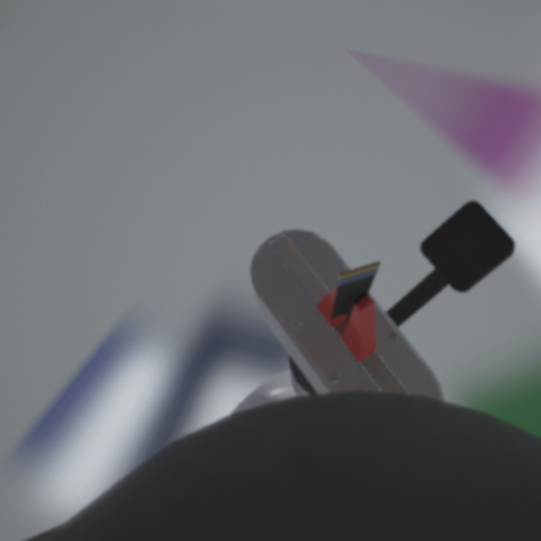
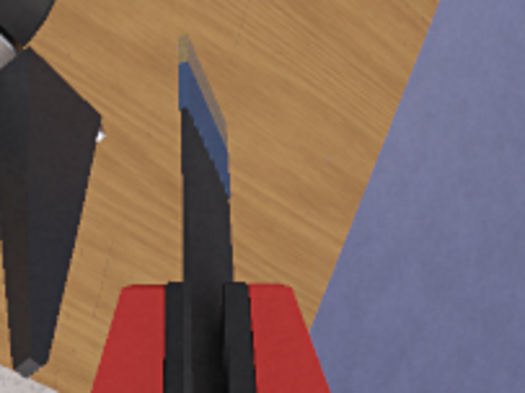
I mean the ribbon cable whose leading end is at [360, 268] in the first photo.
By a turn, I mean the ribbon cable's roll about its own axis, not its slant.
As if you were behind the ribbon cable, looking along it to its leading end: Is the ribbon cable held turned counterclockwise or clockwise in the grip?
Counterclockwise
